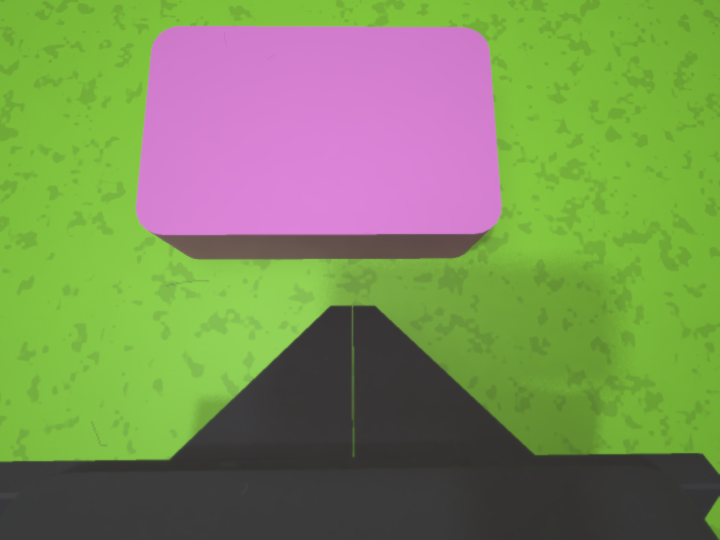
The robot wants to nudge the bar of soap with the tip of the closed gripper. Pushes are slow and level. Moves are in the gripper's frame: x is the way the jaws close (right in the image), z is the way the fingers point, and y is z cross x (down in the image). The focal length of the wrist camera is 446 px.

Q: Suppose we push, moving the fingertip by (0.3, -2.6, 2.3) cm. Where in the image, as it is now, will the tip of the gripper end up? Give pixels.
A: (364, 193)

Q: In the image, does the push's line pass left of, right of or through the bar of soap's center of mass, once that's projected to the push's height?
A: Right of it

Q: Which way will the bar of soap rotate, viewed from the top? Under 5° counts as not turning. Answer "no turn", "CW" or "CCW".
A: CCW
